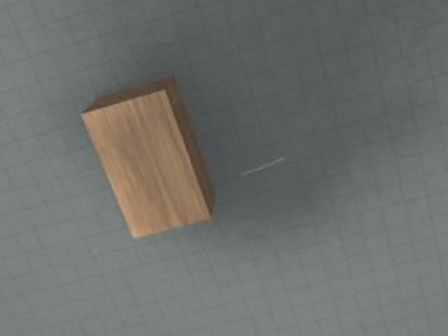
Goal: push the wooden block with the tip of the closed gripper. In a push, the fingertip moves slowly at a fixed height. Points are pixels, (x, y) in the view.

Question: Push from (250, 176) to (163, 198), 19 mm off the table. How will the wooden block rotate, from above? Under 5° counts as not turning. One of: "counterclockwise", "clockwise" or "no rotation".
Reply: clockwise
